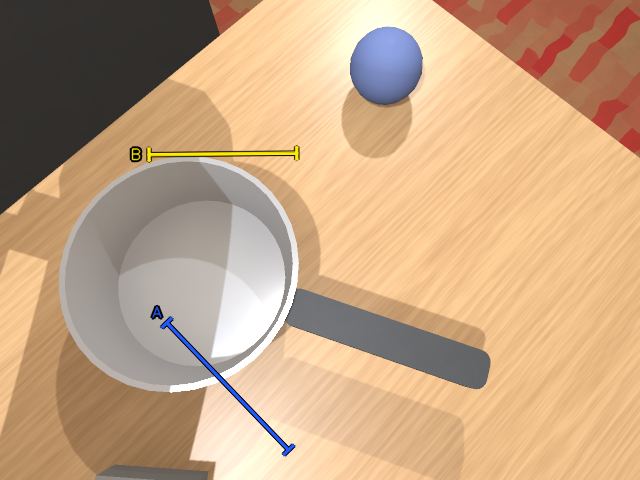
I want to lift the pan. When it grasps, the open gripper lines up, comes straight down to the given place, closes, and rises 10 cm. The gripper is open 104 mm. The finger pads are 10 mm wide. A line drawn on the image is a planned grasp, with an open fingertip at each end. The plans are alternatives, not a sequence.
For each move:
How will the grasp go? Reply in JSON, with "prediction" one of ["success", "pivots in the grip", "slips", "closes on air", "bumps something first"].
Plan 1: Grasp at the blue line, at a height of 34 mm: {"prediction": "pivots in the grip"}
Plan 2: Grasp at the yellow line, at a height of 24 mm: {"prediction": "closes on air"}
